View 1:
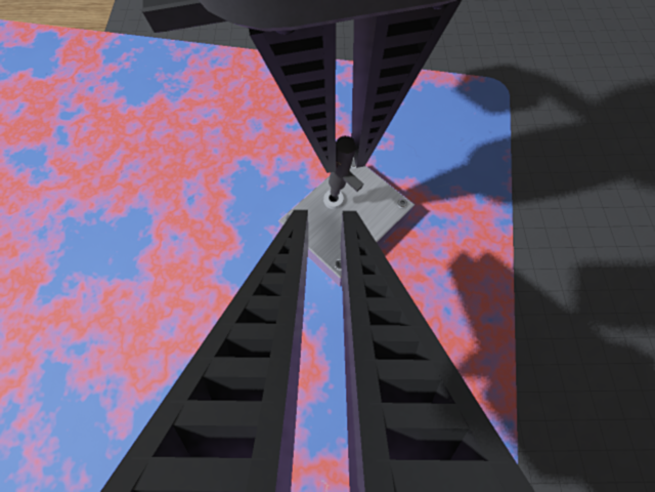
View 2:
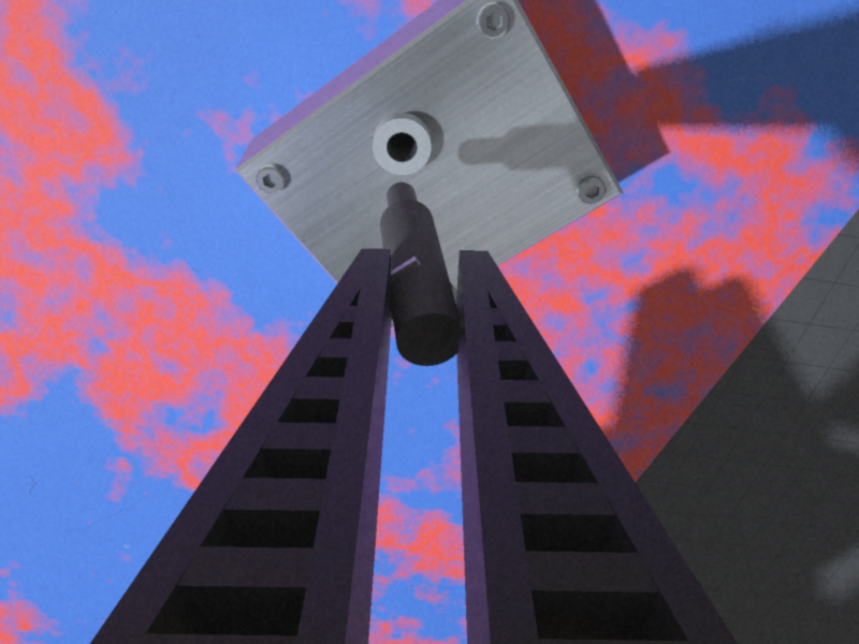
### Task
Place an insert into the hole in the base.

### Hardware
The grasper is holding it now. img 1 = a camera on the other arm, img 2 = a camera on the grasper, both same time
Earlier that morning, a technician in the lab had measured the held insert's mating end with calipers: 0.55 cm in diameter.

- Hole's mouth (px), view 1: (333,197)
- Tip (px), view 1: (334,192)
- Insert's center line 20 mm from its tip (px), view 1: (339,173)
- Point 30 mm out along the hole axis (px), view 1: (333,169)
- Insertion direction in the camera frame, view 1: [0.02, 0.36, 0.93]
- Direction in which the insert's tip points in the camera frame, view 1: [-0.09, 0.33, 0.94]
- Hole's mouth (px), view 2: (401,147)
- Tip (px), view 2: (400,194)
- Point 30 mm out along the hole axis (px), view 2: (400,212)
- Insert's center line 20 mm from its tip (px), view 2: (412,250)
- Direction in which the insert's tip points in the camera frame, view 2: [-0.13, -0.61, 0.78]
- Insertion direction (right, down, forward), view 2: [-0.03, -0.57, 0.82]
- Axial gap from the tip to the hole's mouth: 13 mm
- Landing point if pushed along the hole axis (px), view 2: (401,167)
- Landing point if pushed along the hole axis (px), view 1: (334,203)

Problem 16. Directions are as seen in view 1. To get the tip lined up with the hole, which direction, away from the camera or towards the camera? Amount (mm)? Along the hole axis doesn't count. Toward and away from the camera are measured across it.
4 mm away

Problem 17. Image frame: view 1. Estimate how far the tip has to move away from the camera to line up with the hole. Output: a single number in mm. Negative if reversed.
4

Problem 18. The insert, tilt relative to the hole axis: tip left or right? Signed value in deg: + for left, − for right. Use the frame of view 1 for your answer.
6

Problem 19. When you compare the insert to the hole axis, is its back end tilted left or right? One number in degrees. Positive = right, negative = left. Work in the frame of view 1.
6

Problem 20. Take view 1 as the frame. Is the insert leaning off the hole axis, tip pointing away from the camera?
Yes

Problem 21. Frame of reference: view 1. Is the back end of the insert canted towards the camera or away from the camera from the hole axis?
Towards

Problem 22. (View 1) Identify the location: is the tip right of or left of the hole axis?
Right

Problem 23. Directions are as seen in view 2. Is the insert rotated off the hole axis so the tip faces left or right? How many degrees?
6° left

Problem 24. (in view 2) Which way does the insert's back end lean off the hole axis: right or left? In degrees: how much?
6° right

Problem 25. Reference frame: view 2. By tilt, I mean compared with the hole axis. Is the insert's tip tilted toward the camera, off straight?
Yes.

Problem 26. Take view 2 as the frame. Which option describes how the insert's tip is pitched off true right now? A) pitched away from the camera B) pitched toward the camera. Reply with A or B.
B
